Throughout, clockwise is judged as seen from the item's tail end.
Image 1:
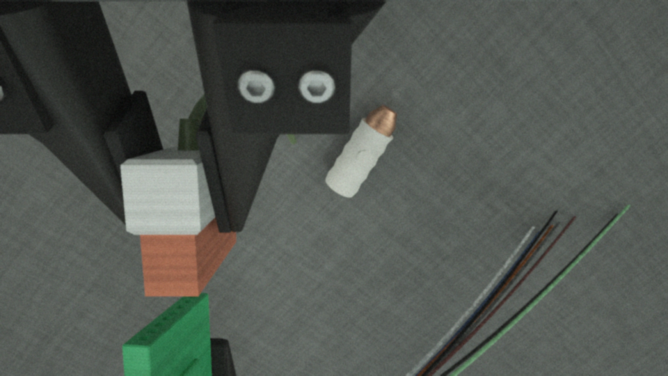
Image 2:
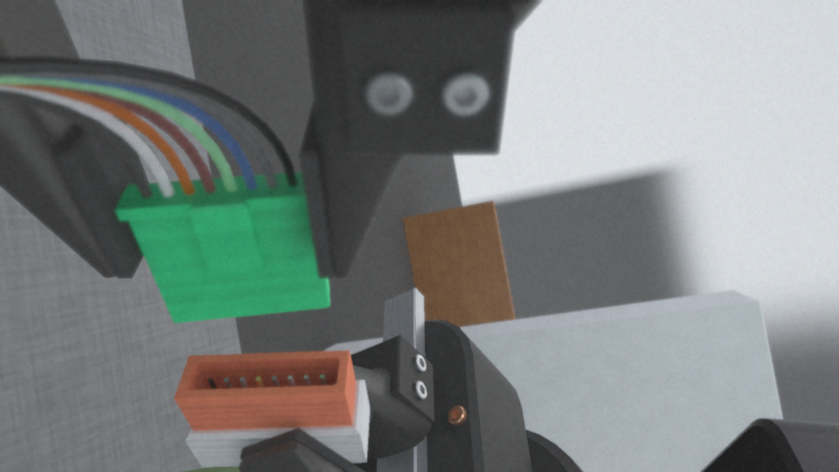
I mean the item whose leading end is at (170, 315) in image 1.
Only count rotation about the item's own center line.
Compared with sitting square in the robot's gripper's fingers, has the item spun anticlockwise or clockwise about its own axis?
anticlockwise
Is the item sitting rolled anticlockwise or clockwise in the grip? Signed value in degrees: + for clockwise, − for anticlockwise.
-8
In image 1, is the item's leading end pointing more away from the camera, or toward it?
toward
